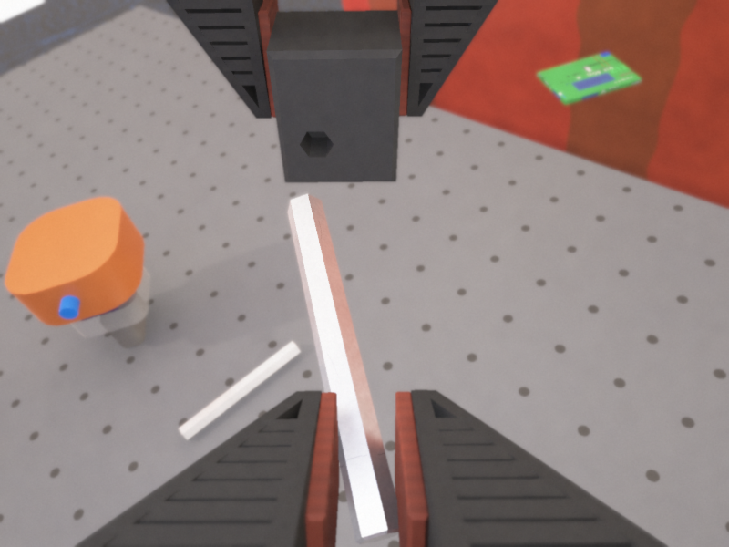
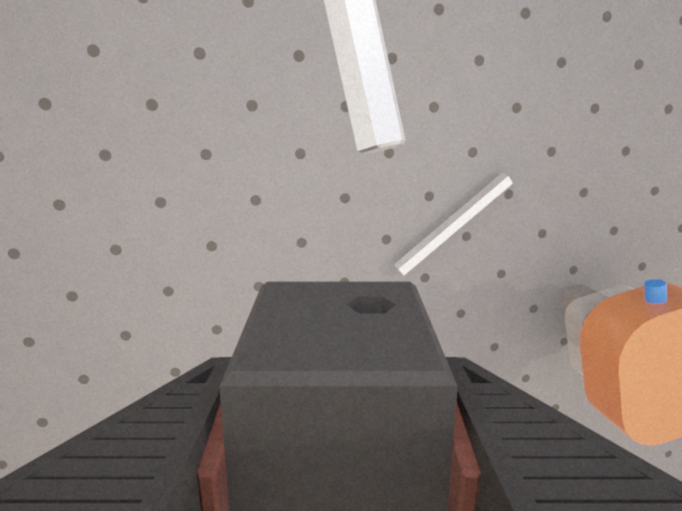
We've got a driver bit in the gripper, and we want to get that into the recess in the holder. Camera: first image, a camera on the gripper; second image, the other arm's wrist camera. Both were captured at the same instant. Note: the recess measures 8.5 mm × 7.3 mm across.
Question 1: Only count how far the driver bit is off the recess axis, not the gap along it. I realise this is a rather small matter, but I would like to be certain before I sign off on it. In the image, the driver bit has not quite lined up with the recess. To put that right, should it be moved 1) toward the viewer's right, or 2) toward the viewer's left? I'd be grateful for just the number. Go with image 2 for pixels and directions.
2
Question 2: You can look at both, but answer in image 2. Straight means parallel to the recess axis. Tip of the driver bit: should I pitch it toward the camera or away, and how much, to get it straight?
Away, 10.0°
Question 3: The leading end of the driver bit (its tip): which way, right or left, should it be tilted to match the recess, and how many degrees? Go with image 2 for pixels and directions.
Left, 13.8°
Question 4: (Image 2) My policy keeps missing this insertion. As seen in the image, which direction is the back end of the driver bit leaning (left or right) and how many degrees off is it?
Left, 13.8 degrees
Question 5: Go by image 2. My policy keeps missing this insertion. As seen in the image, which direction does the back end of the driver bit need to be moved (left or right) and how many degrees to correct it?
Right, 13.8 degrees
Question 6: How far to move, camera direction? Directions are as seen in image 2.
2.1 mm away from the camera.
